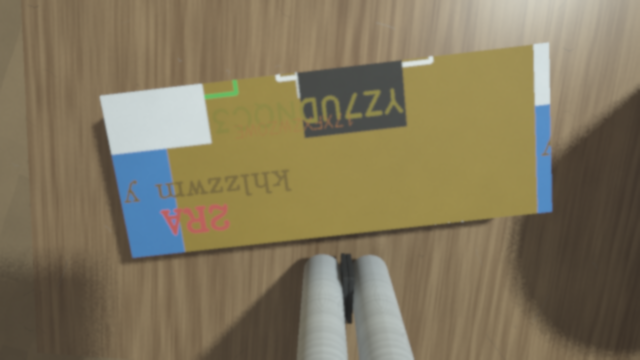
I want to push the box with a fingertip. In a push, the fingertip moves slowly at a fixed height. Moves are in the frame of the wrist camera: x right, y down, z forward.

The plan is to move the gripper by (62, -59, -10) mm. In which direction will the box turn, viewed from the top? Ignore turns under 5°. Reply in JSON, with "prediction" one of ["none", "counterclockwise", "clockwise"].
{"prediction": "counterclockwise"}
